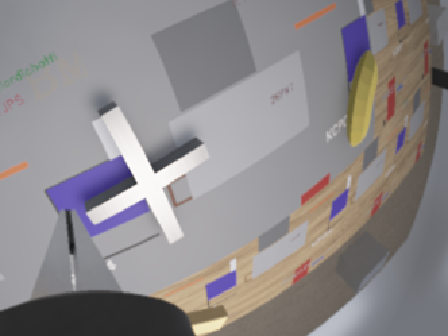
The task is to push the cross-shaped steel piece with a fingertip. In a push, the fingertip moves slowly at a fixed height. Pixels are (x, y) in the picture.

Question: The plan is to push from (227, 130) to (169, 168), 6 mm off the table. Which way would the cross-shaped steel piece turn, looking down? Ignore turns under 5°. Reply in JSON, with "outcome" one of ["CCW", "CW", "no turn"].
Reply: {"outcome": "no turn"}
